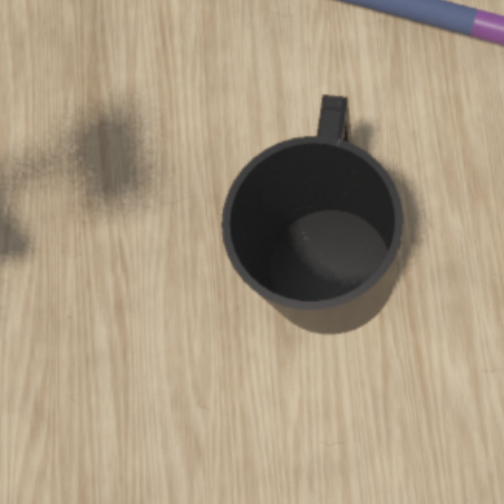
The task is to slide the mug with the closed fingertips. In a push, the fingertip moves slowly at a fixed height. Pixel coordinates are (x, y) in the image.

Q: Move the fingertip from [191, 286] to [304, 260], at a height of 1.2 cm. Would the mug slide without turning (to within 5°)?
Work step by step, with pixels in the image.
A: In the image, it goes mostly right.
The center of mass is at [325, 240]. Projected to the push's height, it's at [330, 254].
The push's line passes through the center of mass.
Pushing right, through the center of mass, slides it with almost no turn.
Answer: Yes.
